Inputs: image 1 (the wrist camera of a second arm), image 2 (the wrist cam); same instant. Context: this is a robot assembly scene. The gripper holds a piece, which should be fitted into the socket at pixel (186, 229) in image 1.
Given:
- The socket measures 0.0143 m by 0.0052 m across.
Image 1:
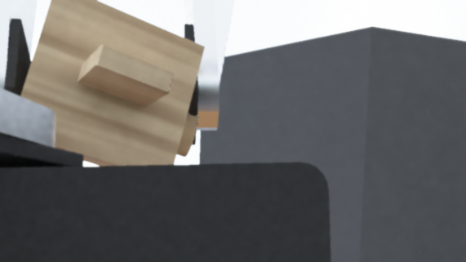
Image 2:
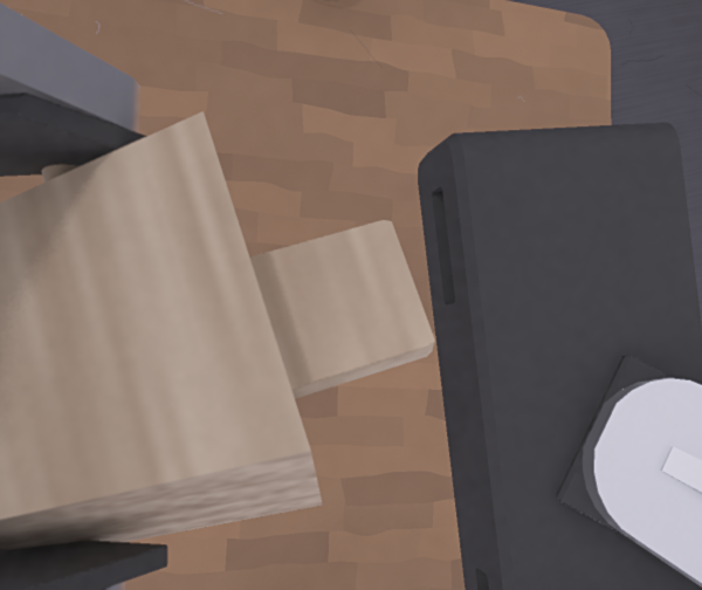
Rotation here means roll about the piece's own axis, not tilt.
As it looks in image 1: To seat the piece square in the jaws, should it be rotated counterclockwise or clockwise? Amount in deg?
17° counterclockwise
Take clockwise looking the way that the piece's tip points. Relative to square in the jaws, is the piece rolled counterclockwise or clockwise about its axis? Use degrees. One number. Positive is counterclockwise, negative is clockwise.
17
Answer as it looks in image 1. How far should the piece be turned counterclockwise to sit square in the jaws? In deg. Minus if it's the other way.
17
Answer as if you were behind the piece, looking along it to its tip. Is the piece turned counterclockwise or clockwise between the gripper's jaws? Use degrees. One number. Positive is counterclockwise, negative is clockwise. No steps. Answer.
17
